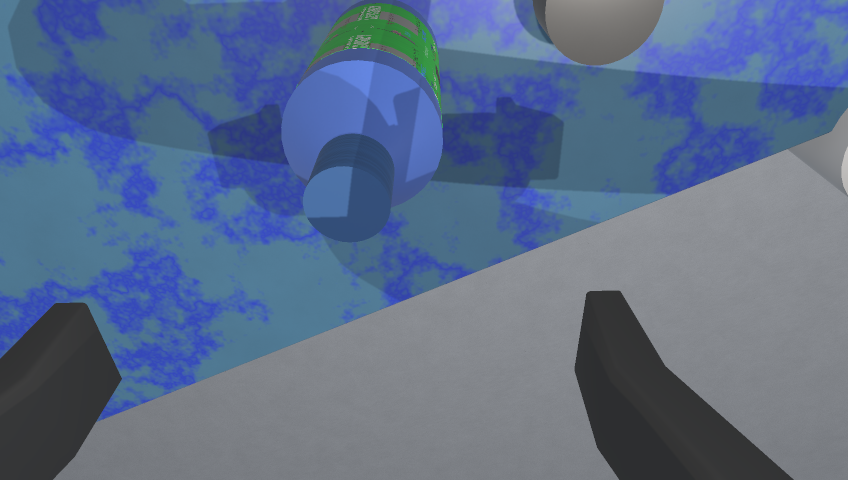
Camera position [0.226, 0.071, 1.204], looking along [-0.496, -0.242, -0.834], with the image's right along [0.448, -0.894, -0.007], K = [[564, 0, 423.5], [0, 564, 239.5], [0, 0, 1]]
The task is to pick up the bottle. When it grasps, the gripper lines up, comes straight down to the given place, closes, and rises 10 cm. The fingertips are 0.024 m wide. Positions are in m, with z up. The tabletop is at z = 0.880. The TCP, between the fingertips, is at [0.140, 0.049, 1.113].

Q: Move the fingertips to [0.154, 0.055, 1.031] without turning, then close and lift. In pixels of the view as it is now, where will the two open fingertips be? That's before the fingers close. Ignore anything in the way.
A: [211, 132] and [533, 122]

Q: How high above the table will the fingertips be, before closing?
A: 0.151 m

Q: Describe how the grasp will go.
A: It slips out as the fingers close.
